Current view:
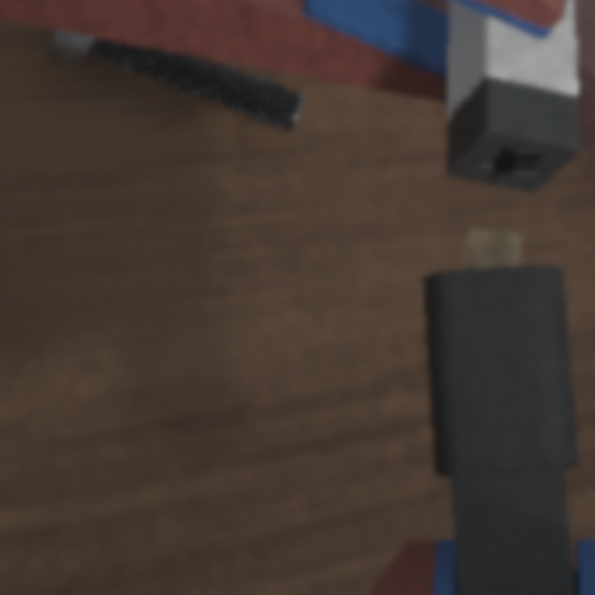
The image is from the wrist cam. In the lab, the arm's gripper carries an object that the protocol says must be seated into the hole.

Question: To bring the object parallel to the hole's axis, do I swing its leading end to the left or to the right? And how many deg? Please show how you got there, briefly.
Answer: Leading end at [490, 234]
30 mm back along its center line: [511, 530]
If it were straight, that would be at [492, 527]
The difference has a component of 19.2 px to the right
At about 10.43 px/mm, that's 19.2 / 10.43 = 1.8 mm
Its tail end leans asin(1.8 / 30) = 3° that way, so its leading end points to the left
Answer: right, 3°

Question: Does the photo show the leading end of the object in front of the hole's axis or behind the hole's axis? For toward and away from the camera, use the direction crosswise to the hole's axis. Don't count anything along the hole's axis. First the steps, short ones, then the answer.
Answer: Leading end at [490, 234], hole at [511, 163]
Gap along the axis ≈ 4.1 mm
Pushed straight in, it lands at [490, 198]
Its miss has a component of 34.3 px away from the viewer
Scale that way ≈ 4.29 px/mm
Offset = 34.3 / 4.29 = 8.0 mm
Answer: behind

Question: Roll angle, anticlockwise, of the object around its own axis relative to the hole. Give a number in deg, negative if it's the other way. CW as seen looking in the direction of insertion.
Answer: 25

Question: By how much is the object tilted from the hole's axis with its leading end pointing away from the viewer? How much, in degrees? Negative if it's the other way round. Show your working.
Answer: If it were straight, the object would be seen about 67° from end-on
It's seen about 77° from end-on
Its tail end leans 77 - 67 = 10° away from the viewer, so its leading end points toward the viewer
Answer: -10
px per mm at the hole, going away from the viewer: 4.6
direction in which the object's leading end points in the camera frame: [-0.08, -0.95, 0.29]
